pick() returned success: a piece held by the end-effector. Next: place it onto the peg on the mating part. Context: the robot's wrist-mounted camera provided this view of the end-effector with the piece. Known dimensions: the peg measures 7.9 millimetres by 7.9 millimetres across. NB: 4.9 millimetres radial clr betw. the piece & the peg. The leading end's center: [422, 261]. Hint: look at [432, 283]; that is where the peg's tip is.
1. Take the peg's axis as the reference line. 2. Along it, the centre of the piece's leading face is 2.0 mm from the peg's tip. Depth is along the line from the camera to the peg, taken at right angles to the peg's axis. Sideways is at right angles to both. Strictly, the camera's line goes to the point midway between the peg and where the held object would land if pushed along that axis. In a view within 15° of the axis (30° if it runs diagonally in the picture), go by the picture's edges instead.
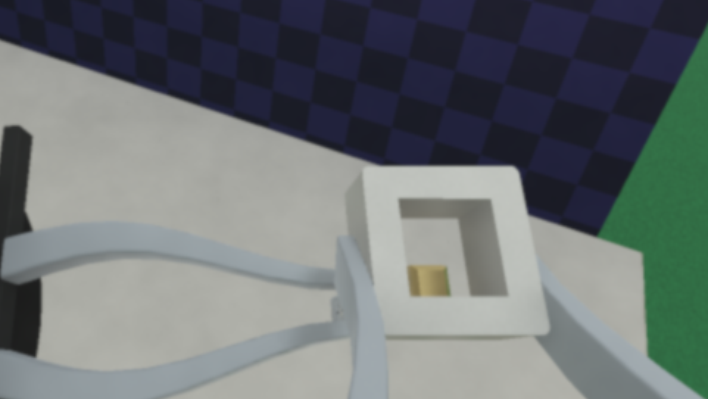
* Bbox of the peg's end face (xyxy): [417, 269, 447, 298]
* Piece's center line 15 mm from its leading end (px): [445, 249]
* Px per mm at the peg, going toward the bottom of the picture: 5.2
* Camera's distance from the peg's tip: 16.0 cm
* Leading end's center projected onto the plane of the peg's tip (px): [419, 262]
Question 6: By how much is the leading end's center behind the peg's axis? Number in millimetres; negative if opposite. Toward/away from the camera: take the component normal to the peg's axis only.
0
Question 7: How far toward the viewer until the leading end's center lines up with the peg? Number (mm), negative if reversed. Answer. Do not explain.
0
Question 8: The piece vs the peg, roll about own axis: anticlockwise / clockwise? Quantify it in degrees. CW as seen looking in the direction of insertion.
Anticlockwise, 1°
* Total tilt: 1°
